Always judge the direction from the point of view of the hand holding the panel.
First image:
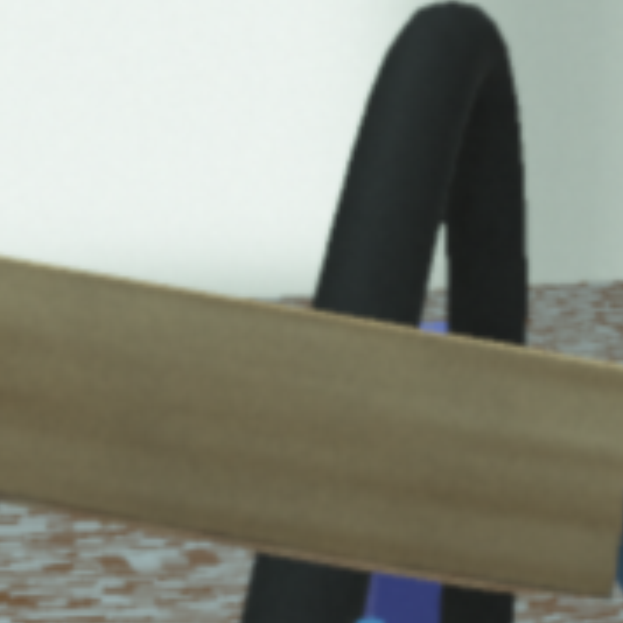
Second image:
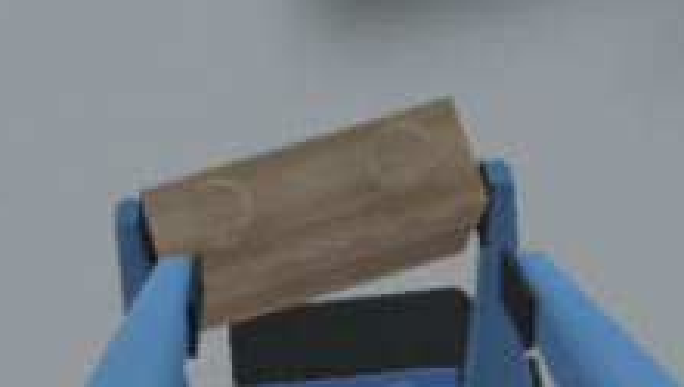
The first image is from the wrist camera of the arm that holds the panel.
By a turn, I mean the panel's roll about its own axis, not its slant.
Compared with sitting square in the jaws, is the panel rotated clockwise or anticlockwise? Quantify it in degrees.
clockwise, 11.2°
